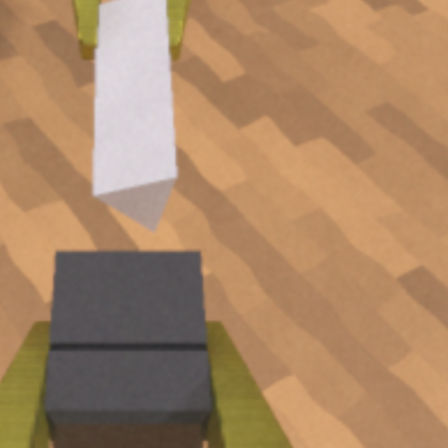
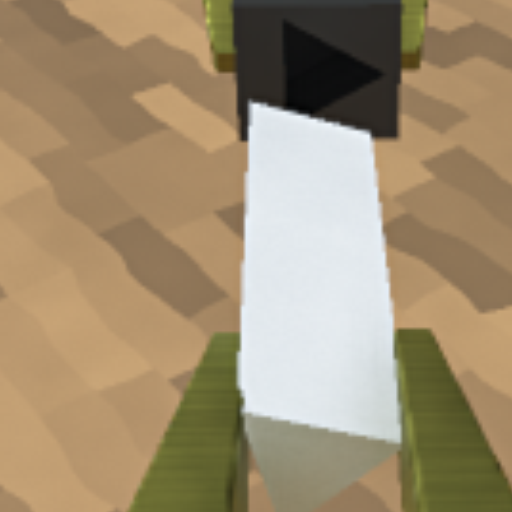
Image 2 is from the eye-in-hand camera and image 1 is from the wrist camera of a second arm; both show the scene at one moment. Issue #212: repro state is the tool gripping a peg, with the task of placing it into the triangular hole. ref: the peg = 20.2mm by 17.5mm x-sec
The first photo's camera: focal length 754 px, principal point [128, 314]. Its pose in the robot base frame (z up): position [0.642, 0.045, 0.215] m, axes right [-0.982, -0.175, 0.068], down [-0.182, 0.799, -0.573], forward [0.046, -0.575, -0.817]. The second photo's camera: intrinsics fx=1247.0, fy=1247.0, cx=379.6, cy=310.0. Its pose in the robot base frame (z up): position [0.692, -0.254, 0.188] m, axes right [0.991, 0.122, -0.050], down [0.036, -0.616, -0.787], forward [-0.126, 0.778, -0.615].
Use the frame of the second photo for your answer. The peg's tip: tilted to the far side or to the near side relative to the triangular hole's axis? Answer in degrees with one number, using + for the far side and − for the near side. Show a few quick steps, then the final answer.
Tip at [301, 148]
50 mm back along its center line: [306, 335]
If it were straight, that would be at [302, 328]
The difference has a component of 7.2 px to the far side
At about 6.13 px/mm, that's 7.2 / 6.13 = 1.2 mm
Its tail end leans asin(1.2 / 50) = 1° that way, so its tip points to the near side
Answer: -1
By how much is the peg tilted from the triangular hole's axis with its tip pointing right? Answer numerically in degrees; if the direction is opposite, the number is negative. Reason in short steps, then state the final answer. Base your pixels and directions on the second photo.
Tip at [301, 148]
50 mm back along its center line: [306, 335]
If it were straight, that would be at [302, 328]
The difference has a component of 3.5 px right
At about 7.63 px/mm, that's 3.5 / 7.63 = 0.5 mm
Its tail end leans asin(0.5 / 50) = 1° that way, so its tip points left
Answer: -1
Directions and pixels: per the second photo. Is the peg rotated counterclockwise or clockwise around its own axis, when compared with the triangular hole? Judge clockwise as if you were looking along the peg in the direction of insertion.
Counterclockwise
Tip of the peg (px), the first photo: [141, 202]
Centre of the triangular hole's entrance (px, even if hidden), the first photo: [128, 287]
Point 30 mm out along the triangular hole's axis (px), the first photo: [128, 184]
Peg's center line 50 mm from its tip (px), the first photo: [138, 66]
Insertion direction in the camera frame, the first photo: [0.00, 0.84, -0.54]
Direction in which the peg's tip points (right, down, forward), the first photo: [0.01, 0.83, -0.56]
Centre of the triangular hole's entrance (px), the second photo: [318, 75]
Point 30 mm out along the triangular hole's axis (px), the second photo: [321, 154]
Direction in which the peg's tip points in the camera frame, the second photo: [-0.06, -0.60, 0.80]
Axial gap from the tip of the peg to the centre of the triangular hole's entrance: 25.3 mm
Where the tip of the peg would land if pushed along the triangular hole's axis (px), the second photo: [300, 82]
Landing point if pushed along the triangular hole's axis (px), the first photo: [142, 290]
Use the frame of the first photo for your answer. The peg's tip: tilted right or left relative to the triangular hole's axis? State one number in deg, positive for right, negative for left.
1
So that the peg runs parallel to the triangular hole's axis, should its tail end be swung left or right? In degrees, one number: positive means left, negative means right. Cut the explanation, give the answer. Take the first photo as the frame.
-1
